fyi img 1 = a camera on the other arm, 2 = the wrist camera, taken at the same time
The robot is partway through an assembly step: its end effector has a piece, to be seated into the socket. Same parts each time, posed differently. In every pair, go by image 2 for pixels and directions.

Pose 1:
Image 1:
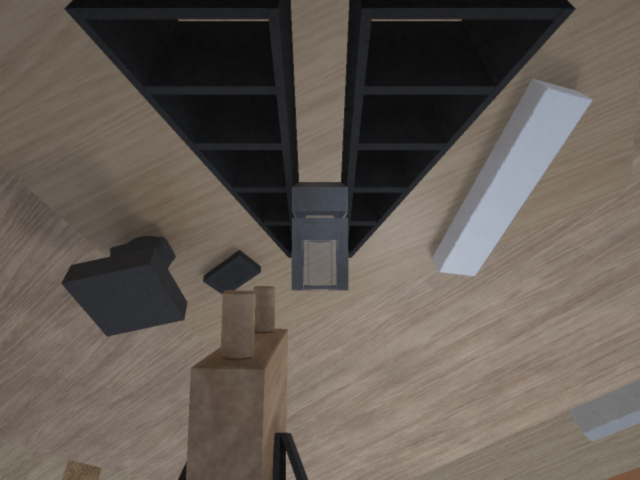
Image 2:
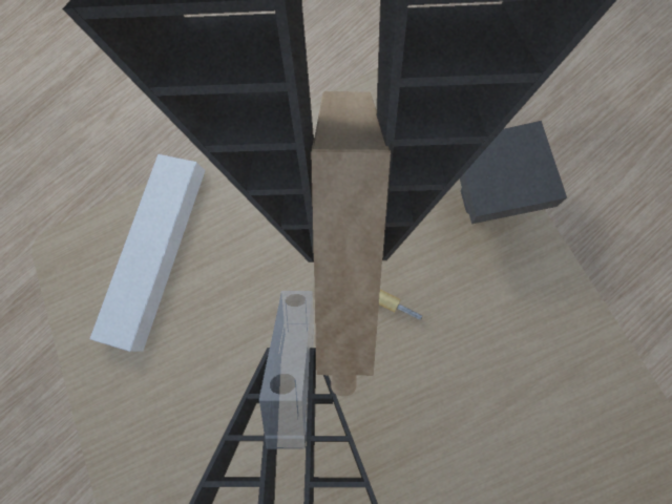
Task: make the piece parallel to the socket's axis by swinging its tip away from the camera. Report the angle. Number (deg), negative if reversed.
0
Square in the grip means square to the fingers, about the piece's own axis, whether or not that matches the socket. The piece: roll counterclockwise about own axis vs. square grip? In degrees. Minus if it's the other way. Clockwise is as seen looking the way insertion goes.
0
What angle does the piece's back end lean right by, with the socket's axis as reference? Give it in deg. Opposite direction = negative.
1
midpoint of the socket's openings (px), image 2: (289, 336)

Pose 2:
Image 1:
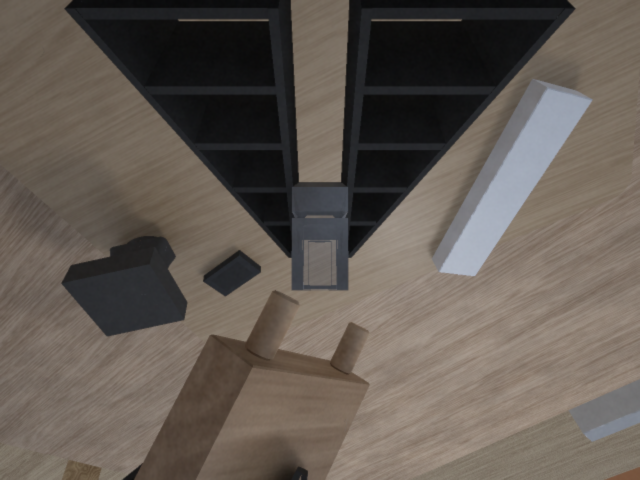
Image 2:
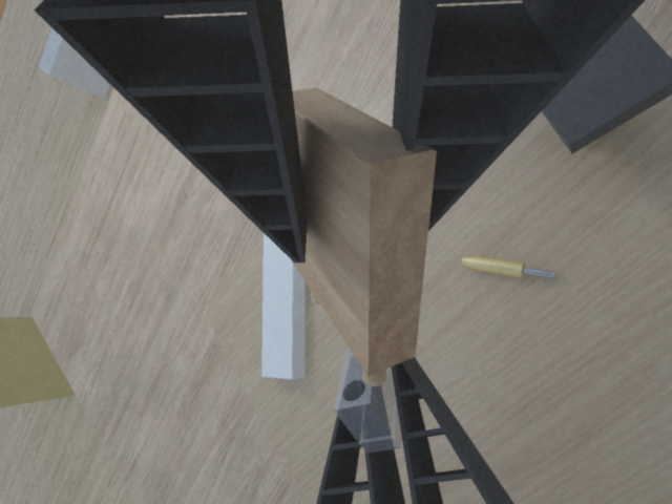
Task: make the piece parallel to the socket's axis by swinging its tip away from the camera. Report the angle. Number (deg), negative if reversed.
-15
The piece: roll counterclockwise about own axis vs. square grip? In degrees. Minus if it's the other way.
26
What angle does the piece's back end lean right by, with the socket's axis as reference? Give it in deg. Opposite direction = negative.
22
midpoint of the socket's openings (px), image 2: (361, 342)

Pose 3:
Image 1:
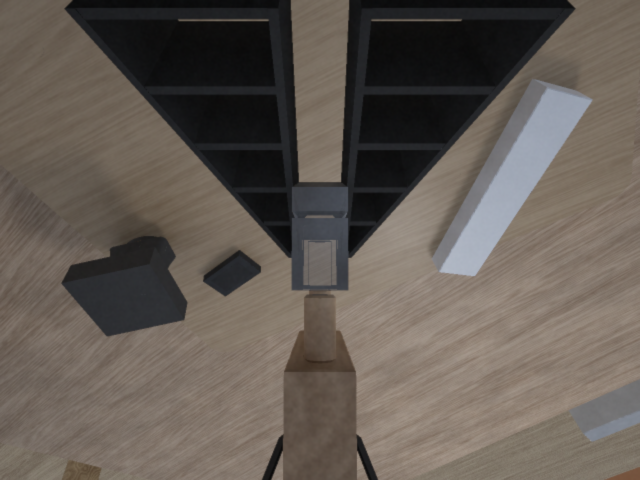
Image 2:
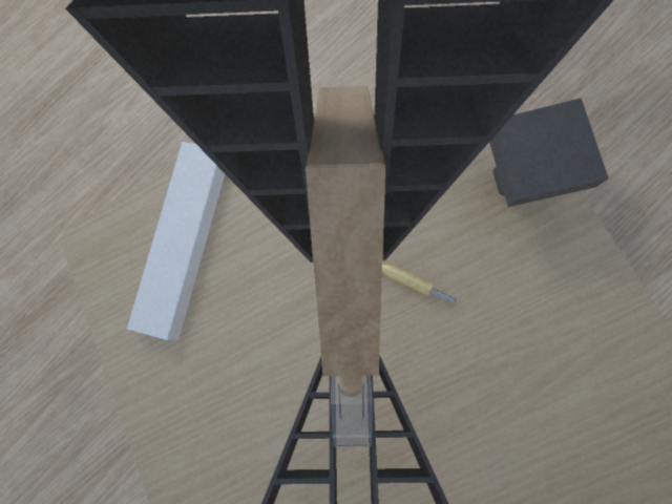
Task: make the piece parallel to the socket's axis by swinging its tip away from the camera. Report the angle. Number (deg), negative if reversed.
0
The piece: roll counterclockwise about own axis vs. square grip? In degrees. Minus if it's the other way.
0
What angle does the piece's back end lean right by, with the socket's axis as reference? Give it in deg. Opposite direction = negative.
0
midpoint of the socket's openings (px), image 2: (349, 336)
